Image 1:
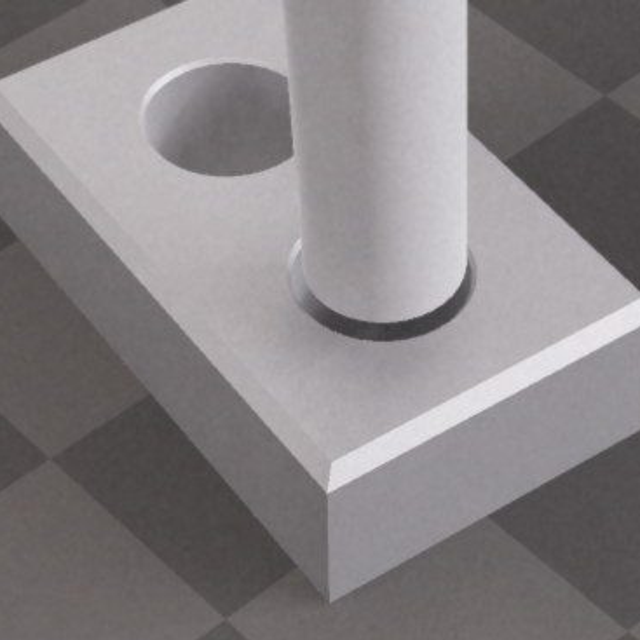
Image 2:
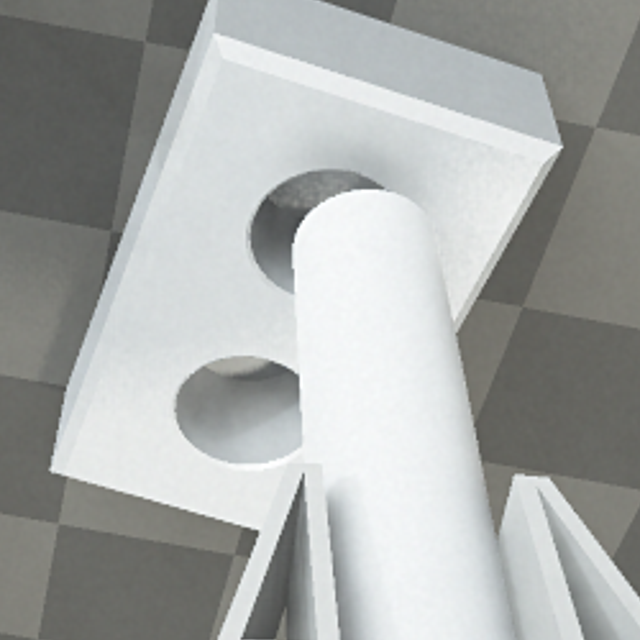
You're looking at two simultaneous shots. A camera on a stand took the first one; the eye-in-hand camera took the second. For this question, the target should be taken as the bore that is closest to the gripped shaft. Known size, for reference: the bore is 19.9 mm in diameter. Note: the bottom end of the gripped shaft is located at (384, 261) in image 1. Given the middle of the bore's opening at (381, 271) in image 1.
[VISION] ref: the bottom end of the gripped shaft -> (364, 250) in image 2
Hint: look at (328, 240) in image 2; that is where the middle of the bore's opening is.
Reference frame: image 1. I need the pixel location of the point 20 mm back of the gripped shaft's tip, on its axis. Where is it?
(379, 121)

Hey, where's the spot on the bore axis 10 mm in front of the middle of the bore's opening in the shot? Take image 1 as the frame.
(382, 205)

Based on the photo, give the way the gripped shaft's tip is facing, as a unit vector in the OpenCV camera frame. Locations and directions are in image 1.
[0.02, 0.62, 0.78]

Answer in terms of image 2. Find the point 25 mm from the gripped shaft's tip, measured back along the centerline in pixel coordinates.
(381, 384)

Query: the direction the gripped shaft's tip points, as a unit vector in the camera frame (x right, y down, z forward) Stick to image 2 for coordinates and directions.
[0.05, -0.61, 0.79]

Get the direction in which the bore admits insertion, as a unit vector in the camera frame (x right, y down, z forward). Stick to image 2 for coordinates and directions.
[0.08, -0.59, 0.80]

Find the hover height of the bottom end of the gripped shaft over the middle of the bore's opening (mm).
6.8

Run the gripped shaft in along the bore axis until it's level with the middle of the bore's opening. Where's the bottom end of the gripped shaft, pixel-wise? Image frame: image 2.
(362, 219)

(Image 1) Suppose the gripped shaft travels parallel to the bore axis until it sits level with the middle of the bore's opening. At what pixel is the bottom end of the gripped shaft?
(383, 306)

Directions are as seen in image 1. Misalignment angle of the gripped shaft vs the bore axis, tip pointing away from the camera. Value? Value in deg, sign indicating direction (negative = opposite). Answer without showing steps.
1

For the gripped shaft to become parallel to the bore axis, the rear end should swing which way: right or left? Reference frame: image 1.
right

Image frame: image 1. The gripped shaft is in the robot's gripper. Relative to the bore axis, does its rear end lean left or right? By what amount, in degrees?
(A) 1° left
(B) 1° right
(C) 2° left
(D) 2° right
C

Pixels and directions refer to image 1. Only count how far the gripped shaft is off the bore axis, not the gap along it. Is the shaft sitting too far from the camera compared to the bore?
No

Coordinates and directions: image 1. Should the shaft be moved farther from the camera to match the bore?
Yes
